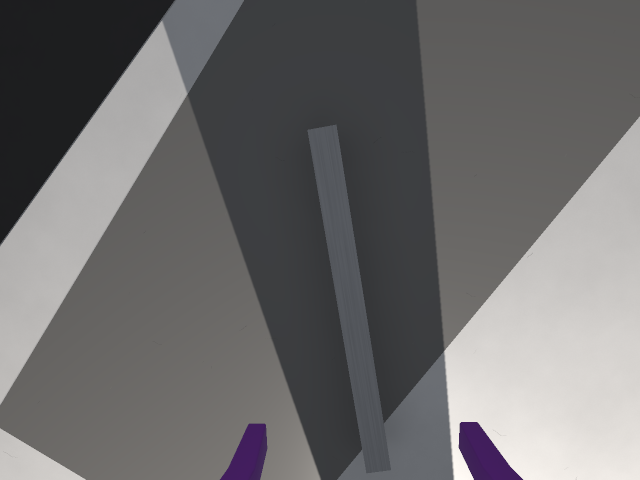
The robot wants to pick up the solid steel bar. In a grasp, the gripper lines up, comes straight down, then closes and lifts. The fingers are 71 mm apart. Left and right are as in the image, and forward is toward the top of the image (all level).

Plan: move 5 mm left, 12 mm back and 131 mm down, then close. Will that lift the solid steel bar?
Yes
